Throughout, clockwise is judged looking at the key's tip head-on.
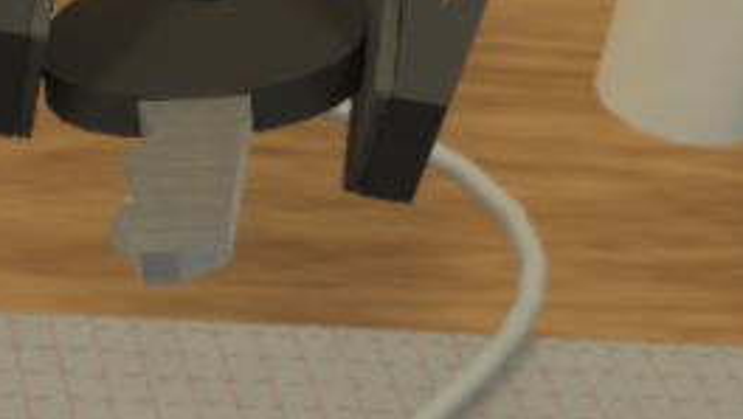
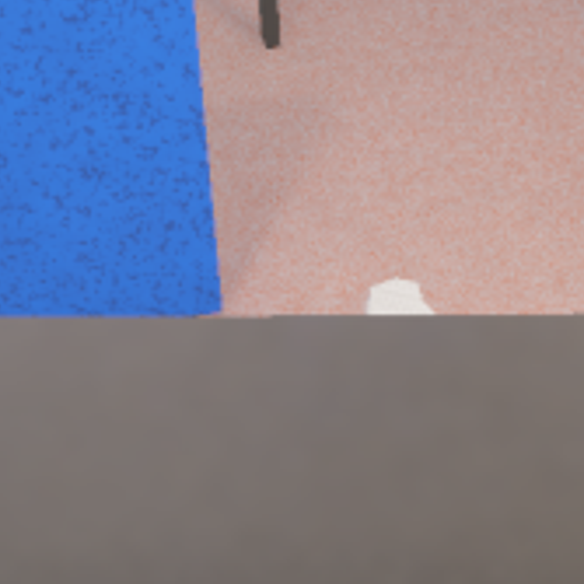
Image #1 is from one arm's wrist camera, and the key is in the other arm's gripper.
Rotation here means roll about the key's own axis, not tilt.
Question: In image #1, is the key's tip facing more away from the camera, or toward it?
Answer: Toward
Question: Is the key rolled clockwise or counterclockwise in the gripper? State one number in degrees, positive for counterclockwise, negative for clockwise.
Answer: 15
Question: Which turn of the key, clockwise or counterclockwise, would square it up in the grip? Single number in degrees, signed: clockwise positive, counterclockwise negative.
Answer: 15
